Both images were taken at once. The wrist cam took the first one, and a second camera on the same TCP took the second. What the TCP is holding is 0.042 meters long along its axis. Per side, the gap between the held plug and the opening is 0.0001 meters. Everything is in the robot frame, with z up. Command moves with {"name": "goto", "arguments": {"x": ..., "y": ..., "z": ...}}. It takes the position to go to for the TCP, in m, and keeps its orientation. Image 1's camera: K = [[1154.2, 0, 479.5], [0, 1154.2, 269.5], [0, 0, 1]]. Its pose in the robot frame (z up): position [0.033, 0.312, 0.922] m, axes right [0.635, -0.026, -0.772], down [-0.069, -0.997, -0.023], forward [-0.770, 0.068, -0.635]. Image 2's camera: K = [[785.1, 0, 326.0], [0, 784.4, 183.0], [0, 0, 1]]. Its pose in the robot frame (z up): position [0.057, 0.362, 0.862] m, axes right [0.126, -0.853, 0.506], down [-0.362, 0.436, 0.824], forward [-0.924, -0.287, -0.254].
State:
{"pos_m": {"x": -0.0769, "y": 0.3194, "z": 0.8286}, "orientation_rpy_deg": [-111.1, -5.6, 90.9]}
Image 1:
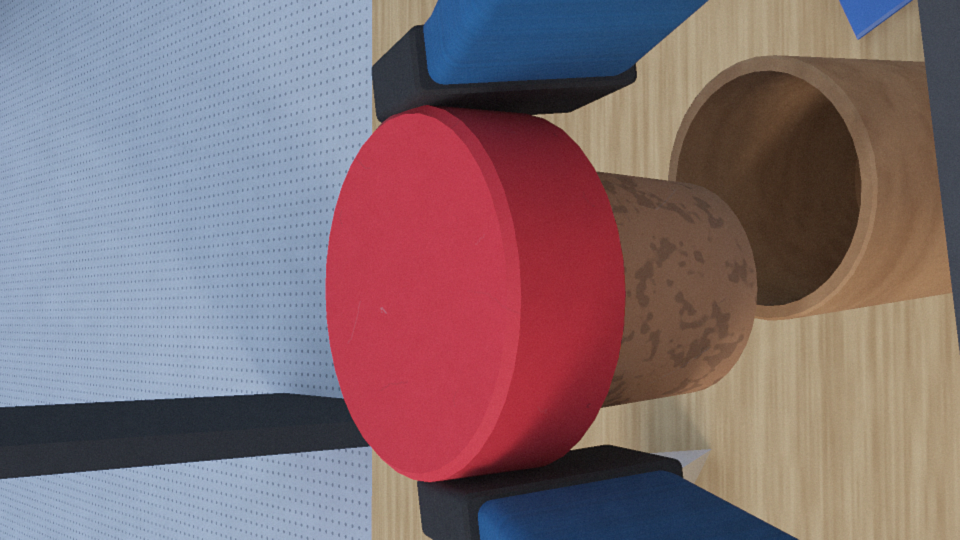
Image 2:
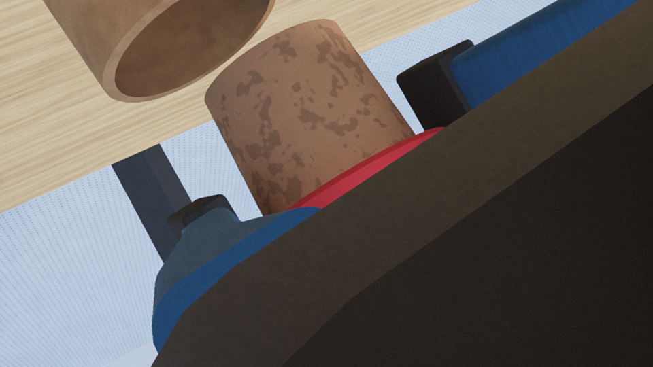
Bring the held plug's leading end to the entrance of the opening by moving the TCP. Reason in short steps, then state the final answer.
Now at {"x": -0.0769, "y": 0.3194, "z": 0.8286}
Move by {"x": 0.0100, "y": 0.0125, "z": -0.0056}
x: -0.0769 + 0.0100 = -0.0669
y: 0.3194 + 0.0125 = 0.3319
z: 0.8286 - 0.0056 = 0.8230
Answer: {"name": "goto", "arguments": {"x": -0.0669, "y": 0.3319, "z": 0.8230}}

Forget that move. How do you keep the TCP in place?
{"name": "goto", "arguments": {"x": -0.0769, "y": 0.3194, "z": 0.8286}}
